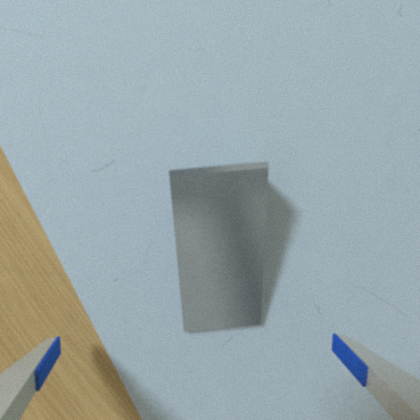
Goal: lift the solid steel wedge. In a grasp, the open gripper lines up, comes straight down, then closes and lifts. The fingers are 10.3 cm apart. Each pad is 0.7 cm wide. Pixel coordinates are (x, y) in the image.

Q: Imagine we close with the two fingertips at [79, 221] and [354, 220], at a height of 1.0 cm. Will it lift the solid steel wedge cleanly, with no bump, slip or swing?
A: Yes
